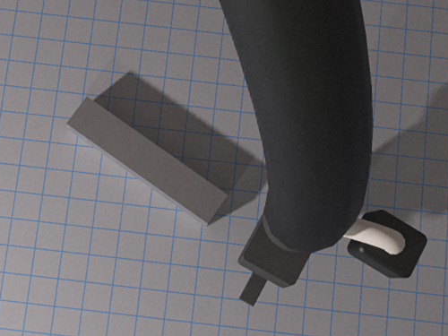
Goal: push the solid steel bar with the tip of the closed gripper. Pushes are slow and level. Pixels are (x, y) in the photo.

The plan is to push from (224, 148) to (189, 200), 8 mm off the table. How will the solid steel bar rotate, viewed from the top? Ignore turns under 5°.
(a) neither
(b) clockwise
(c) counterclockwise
b
